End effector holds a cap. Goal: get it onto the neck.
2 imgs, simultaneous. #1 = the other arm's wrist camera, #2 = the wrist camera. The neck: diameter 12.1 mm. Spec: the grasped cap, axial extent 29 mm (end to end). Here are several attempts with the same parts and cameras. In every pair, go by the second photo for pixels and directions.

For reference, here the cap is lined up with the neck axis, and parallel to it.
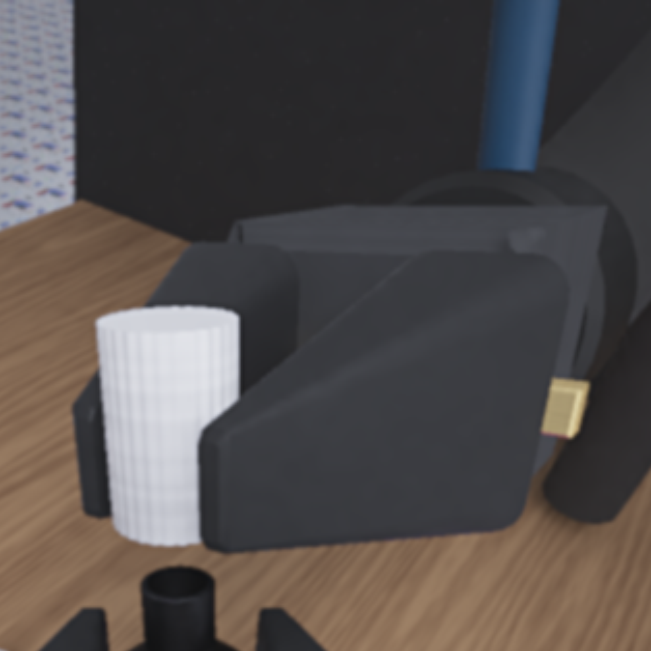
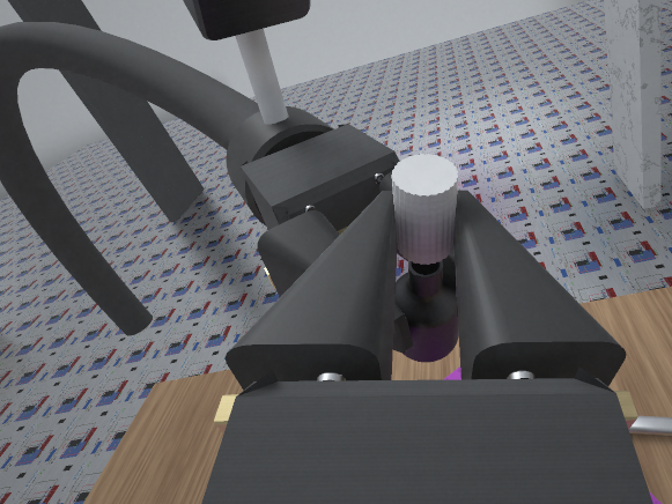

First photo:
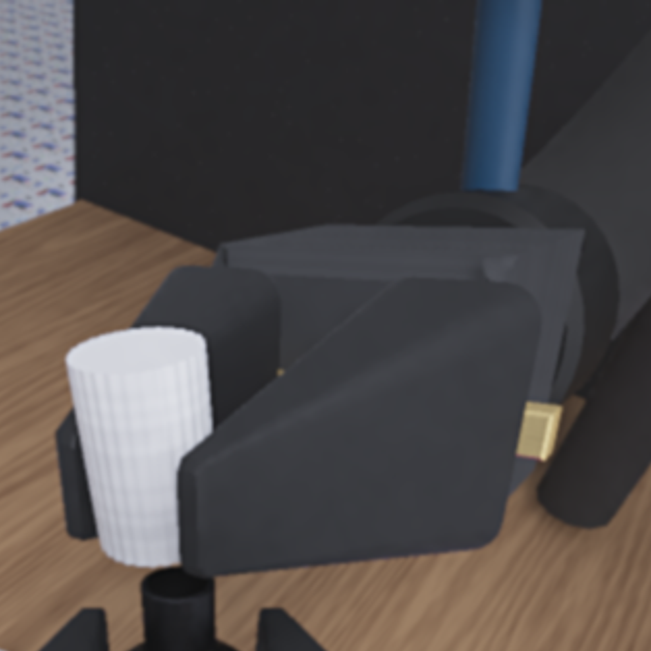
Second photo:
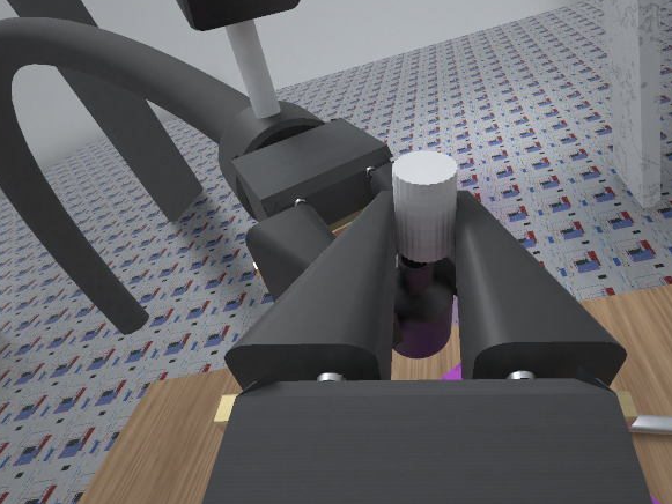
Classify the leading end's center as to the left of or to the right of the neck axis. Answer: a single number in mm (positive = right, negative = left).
+3.3

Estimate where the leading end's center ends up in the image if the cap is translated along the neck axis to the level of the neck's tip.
x=425, y=257

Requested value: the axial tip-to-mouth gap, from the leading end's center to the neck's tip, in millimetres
7.4 mm
